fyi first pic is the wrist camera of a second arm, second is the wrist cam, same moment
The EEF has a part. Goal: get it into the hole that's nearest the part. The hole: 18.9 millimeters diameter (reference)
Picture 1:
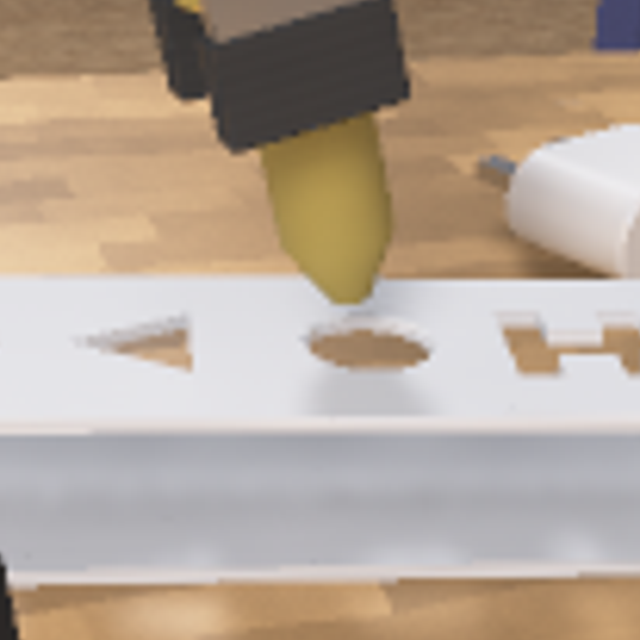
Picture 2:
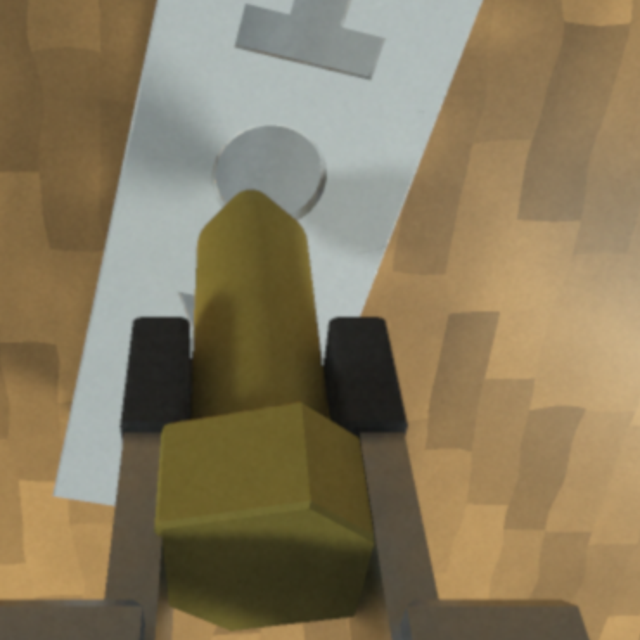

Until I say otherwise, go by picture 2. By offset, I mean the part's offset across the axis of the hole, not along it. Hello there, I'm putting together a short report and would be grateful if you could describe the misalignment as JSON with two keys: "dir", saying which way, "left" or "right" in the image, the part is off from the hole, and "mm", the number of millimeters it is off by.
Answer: {"dir": "left", "mm": 3.9}
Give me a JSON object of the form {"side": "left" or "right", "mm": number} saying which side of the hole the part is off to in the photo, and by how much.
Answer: {"side": "left", "mm": 3.9}
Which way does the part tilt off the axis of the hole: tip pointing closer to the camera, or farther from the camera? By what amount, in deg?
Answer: 14° closer
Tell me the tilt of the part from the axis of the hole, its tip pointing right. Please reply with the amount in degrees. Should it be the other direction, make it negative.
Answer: 4
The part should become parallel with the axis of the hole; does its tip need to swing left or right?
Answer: left
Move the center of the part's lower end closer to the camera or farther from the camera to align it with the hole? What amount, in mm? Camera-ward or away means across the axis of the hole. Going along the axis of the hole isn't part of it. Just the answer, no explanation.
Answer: 1.4 mm closer
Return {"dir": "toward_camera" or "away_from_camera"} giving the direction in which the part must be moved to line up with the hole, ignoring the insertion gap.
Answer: {"dir": "toward_camera"}
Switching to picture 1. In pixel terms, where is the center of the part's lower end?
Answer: (350, 295)
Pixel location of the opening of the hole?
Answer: (369, 341)
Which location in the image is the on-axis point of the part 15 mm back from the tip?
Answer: (332, 205)
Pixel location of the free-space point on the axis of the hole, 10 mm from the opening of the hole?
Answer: (373, 280)
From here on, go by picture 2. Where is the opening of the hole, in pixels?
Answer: (269, 177)
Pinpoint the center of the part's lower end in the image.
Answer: (250, 204)
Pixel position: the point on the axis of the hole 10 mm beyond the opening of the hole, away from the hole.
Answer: (274, 202)
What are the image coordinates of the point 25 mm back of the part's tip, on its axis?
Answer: (255, 317)
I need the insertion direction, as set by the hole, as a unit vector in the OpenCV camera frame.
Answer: [-0.03, -0.43, 0.90]
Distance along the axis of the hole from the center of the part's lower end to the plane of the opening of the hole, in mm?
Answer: 6.3 mm
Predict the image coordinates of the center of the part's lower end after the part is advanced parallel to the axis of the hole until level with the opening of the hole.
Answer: (248, 188)
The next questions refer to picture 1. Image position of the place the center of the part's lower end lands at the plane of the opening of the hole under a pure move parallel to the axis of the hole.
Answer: (348, 333)
